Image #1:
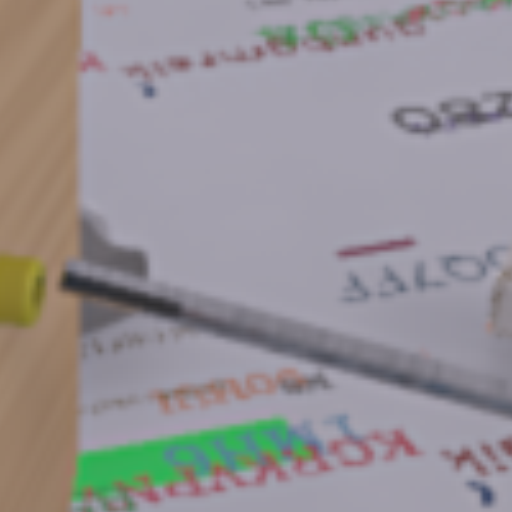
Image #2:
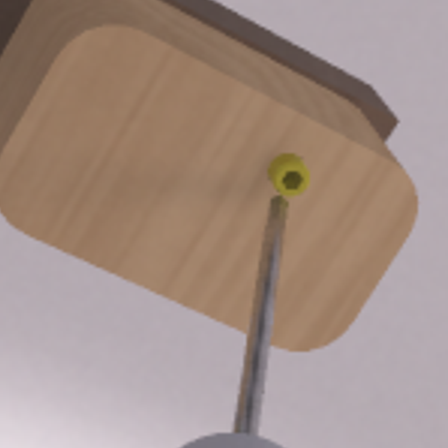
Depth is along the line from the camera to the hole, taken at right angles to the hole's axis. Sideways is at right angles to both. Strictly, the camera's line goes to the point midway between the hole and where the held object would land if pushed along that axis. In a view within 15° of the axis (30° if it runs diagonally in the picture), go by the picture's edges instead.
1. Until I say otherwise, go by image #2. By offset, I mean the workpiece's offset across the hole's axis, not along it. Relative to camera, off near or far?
Far

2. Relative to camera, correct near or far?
Near

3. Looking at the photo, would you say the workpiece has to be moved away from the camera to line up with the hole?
No

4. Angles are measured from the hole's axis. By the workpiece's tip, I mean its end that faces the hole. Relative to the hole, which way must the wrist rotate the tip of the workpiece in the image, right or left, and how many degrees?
Left, 14 degrees

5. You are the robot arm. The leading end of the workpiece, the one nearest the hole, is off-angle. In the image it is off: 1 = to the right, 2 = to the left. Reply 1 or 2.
1

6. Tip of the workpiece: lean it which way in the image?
Left

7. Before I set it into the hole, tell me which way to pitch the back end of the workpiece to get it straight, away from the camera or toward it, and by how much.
Away from the camera by 8°

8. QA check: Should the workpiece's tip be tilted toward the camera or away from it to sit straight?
The tip should be tilted 8° toward the camera.

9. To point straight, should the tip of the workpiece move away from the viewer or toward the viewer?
toward

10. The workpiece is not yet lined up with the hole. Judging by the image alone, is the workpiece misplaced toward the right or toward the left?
Toward the left

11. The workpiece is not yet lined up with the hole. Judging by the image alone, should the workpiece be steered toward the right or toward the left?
Toward the right
